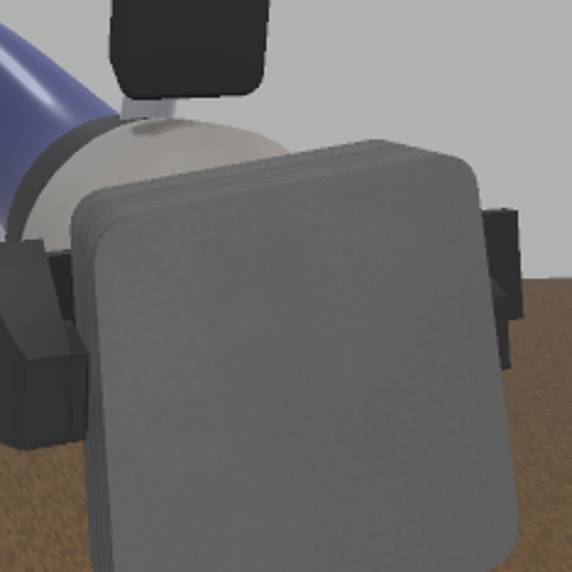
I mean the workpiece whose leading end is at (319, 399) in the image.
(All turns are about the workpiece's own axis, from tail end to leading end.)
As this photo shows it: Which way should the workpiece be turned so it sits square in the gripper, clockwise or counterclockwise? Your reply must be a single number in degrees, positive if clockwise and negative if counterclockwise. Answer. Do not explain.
6
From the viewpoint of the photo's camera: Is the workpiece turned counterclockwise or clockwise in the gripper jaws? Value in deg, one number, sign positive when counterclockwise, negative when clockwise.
6
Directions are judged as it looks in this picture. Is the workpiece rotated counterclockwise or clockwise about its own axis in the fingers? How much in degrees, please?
counterclockwise, 6°
